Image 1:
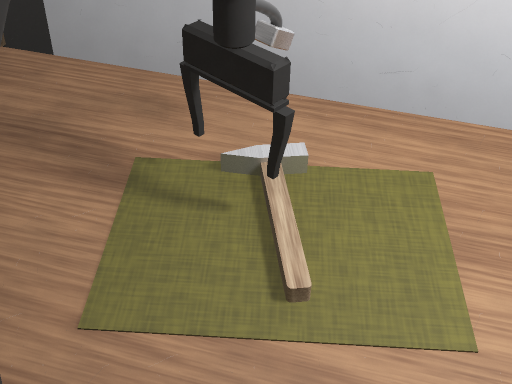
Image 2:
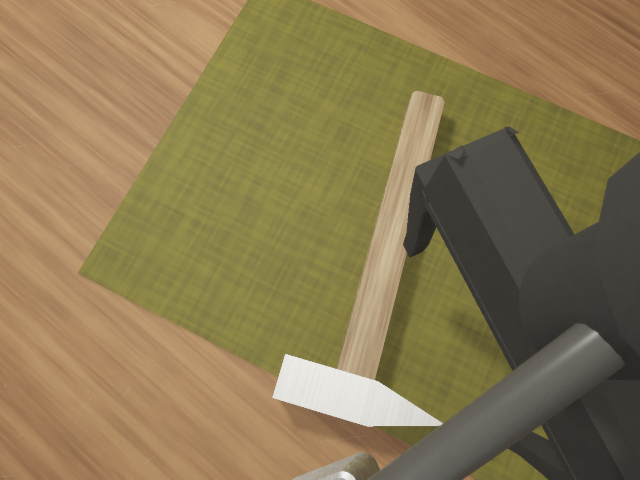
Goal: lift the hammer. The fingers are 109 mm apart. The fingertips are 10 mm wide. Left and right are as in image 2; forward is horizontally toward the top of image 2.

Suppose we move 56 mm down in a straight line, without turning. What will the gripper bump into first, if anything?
The hammer
